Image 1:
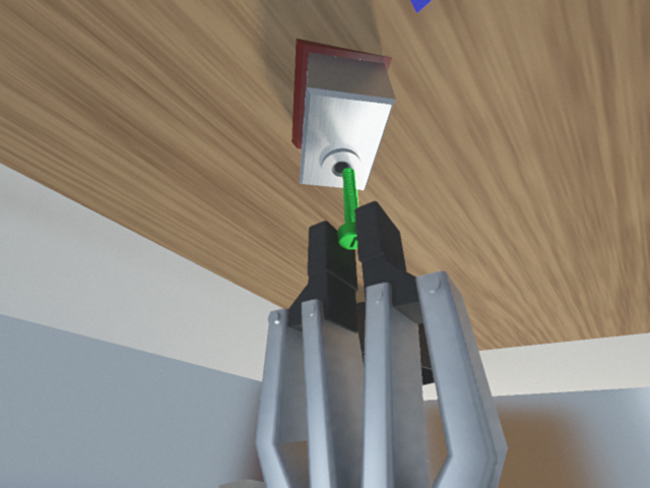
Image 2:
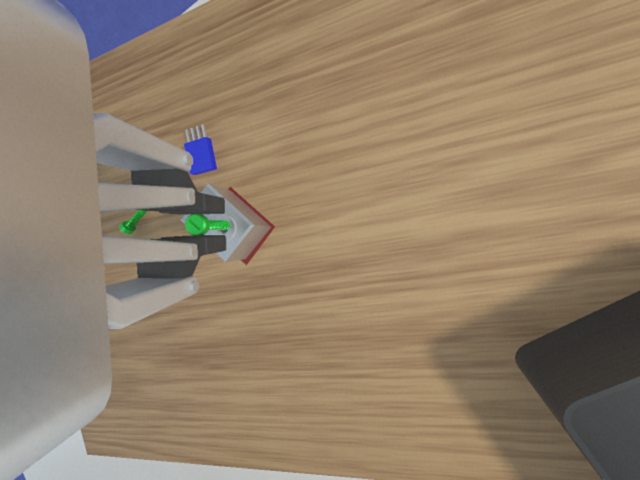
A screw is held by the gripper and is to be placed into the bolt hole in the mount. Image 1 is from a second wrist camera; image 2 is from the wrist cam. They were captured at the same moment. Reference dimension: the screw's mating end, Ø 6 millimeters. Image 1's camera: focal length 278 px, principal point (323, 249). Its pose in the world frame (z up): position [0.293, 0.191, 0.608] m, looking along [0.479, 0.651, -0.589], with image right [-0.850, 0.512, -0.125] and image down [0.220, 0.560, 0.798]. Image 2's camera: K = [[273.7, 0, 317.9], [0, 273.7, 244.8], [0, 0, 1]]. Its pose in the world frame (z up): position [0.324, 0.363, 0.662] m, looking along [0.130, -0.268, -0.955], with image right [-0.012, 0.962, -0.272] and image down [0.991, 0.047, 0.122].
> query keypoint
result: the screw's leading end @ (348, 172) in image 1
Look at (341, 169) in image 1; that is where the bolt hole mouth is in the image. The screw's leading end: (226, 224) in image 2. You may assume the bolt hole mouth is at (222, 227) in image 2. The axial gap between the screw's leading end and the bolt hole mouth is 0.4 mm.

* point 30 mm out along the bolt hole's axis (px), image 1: (345, 221)
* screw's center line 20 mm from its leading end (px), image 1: (351, 208)
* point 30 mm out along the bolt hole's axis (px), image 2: (193, 225)
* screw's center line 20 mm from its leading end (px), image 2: (210, 224)
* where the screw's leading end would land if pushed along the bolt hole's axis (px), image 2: (226, 224)
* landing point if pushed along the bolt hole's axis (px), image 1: (348, 171)
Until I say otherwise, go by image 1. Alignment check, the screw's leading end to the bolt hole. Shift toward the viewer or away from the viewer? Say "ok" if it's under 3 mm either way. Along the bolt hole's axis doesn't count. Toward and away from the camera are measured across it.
ok
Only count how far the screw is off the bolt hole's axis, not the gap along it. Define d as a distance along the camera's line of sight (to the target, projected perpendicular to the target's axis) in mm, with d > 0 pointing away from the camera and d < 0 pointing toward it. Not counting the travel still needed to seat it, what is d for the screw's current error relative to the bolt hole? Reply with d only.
1.8
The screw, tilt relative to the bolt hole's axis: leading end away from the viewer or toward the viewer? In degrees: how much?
5° toward
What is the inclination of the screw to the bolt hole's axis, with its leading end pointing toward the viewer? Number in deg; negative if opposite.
5
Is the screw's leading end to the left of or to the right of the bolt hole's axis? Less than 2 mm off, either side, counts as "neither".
right
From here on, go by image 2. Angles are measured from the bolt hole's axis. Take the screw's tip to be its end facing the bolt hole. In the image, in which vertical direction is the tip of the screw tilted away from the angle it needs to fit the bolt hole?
Up
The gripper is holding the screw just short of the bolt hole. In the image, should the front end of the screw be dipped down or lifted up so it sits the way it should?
down
